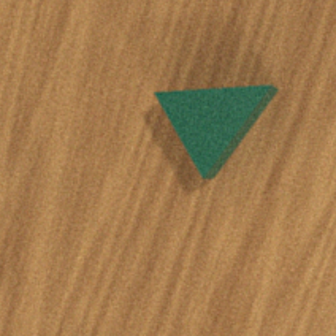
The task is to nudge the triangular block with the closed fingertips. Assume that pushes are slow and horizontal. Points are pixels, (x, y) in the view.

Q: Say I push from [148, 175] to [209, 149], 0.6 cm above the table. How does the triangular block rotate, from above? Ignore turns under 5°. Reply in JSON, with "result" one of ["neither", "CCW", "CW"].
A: {"result": "CCW"}
